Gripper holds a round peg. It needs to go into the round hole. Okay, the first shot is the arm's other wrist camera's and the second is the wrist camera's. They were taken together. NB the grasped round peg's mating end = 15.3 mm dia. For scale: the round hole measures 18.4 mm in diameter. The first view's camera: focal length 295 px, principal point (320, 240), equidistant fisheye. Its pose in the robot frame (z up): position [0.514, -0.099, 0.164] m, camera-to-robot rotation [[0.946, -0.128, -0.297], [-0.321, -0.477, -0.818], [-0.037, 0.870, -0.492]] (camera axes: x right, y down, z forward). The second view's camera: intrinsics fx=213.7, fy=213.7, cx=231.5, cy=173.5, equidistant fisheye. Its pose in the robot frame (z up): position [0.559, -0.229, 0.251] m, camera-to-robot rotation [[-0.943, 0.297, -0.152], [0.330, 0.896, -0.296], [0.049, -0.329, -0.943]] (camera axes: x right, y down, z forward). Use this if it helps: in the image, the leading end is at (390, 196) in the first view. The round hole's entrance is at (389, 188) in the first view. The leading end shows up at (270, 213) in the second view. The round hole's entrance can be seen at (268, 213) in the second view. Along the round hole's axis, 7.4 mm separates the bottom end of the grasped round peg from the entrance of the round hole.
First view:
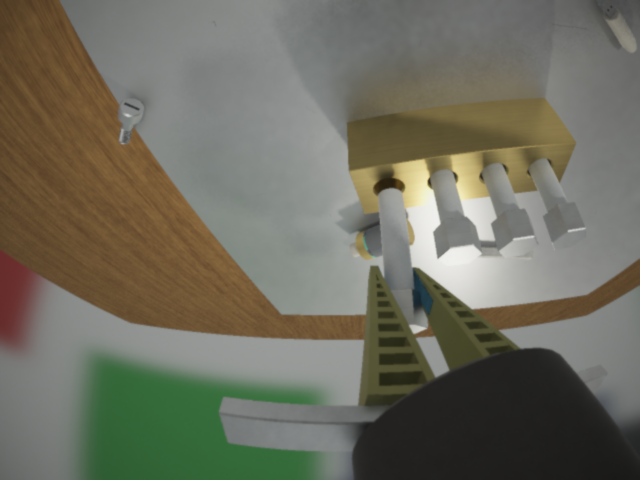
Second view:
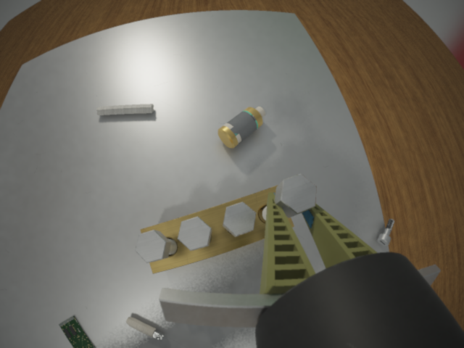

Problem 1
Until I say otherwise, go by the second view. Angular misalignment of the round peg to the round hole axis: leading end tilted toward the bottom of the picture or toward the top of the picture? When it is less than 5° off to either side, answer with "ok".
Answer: ok

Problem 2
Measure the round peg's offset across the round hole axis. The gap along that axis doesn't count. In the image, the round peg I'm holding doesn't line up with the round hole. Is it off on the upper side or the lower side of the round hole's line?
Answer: lower

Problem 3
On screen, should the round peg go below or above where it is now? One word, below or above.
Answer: above

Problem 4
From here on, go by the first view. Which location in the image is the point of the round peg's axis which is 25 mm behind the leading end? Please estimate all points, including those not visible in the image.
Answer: (394, 231)

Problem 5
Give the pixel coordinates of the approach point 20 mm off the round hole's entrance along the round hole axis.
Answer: (392, 215)

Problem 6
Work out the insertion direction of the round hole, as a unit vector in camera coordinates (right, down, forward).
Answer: [0.04, -0.87, 0.49]

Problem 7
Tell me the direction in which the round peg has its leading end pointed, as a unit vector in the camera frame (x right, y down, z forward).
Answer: [0.04, -0.87, 0.49]

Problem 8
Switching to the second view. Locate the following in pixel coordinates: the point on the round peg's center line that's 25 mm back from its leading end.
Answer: (276, 209)

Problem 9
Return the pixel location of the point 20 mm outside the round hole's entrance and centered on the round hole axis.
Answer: (272, 210)

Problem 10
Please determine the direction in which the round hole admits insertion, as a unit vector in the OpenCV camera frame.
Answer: [-0.05, 0.33, 0.94]

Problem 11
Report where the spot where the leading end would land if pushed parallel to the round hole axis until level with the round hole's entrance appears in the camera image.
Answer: (268, 215)

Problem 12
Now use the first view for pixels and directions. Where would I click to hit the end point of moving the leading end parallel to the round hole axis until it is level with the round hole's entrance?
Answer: (389, 187)
